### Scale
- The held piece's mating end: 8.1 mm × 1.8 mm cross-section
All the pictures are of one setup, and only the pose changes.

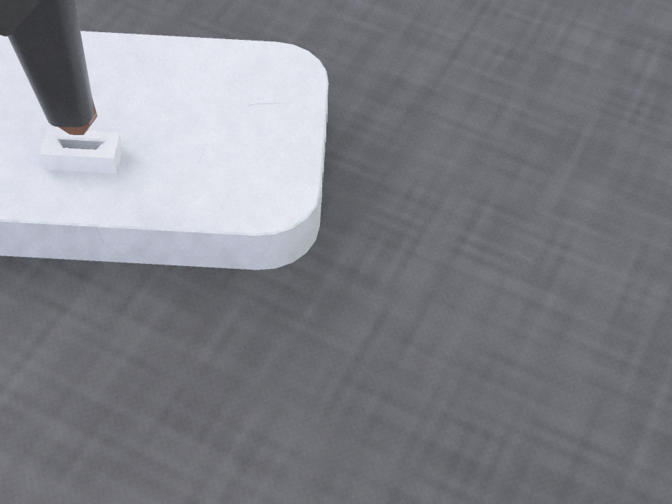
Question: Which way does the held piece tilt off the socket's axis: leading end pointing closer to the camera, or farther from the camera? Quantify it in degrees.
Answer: Farther, 7°
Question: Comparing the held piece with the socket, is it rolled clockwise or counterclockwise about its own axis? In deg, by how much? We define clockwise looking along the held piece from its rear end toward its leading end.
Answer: Counterclockwise, 4°
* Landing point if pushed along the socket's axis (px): (83, 160)
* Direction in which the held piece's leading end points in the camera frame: [-0.02, 0.48, 0.88]
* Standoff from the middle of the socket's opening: 7 mm

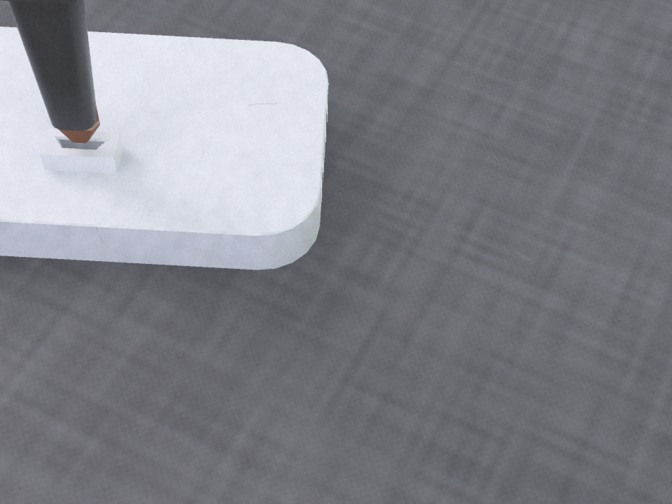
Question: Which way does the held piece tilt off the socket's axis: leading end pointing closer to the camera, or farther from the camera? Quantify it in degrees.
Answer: 0°
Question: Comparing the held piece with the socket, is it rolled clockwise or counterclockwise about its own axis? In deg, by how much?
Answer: 0°
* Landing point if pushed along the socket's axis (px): (80, 143)
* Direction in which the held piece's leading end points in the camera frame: [-0.03, 0.59, 0.80]
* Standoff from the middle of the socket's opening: 1 mm

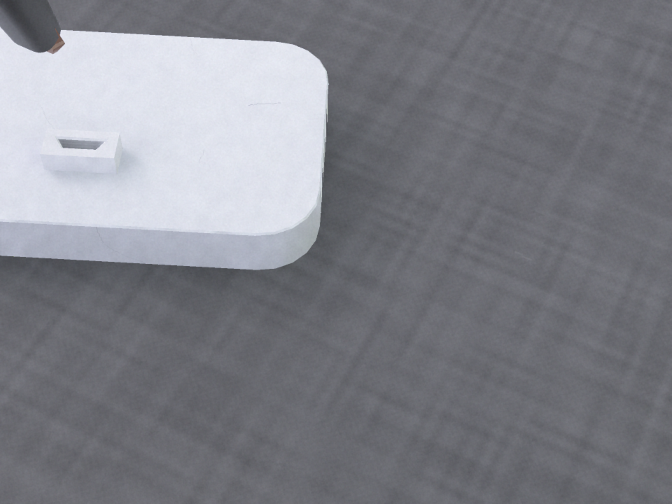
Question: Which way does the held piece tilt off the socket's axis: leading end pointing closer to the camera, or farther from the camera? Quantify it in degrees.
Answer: Farther, 18°
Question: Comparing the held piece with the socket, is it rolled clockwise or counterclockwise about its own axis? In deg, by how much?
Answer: Clockwise, 23°
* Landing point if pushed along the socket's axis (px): (71, 148)
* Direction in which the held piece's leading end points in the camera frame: [0.06, 0.28, 0.96]
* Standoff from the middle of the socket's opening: 24 mm

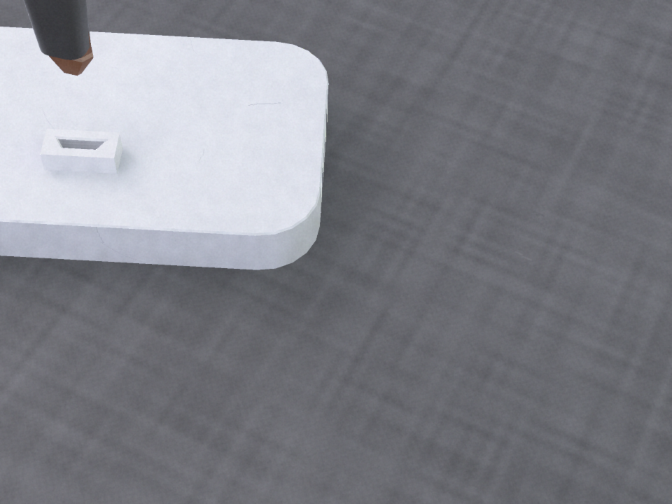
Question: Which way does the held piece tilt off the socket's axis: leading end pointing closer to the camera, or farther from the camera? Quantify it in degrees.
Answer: 0°
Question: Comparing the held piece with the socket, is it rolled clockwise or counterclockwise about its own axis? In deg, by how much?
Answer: Clockwise, 13°
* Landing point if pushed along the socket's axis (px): (89, 152)
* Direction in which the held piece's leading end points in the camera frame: [-0.03, 0.60, 0.80]
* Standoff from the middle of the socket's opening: 20 mm
